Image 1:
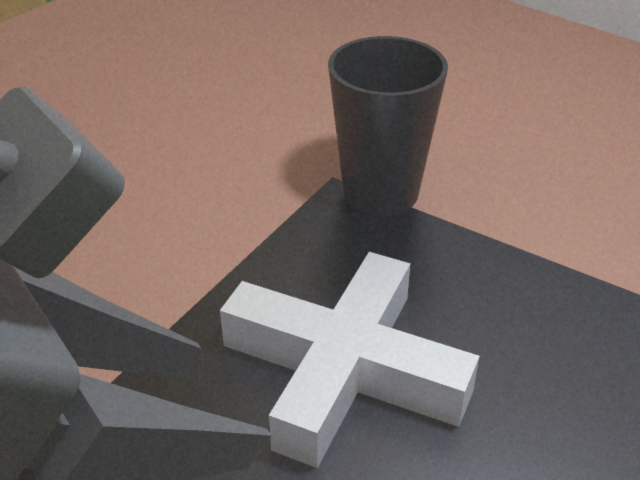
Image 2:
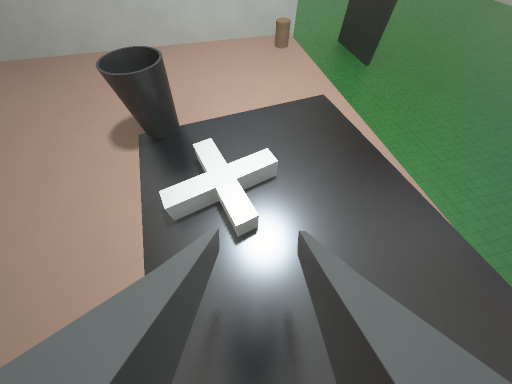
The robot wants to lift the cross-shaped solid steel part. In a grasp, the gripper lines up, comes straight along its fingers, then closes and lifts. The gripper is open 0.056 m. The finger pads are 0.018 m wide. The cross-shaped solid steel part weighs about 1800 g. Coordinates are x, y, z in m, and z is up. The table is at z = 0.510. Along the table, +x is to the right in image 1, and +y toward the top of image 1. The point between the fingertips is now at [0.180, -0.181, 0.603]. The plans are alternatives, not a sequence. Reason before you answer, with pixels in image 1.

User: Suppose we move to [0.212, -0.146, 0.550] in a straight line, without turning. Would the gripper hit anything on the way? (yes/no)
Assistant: Path of the gripper's tip: [223, 402] to [298, 414]
Height above the table: 0.093 m to 0.040 m
Nothing is in the way.
Answer: no

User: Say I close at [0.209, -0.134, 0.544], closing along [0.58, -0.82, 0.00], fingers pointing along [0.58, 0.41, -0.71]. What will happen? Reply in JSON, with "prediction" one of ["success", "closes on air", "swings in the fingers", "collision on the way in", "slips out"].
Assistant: Open fingertips: [265, 370] and [323, 438]
Their height above the table: 0.034 m
Way in: clear.
The fingers overlap it by 0.004 m from their tips.
They meet a corner or a slope.
That's too steep for friction to hold.
Answer: {"prediction": "slips out"}

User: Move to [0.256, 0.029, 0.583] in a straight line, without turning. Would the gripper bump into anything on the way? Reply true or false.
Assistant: Path of the gripper's tip: [223, 402] to [370, 164]
Height above the table: 0.093 m to 0.073 m
Nothing is in the way.
Answer: false
